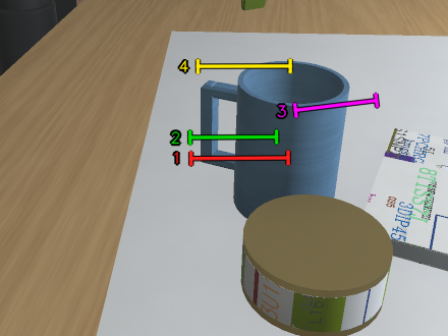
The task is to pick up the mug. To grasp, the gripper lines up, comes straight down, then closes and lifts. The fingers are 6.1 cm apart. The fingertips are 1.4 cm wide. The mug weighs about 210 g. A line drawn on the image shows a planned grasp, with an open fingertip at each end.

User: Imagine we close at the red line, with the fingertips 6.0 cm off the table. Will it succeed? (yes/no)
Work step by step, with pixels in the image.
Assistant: Open fingertips: (191, 158) and (288, 157)
Way in: a finger hits the mug at (296, 103).
Answer: no
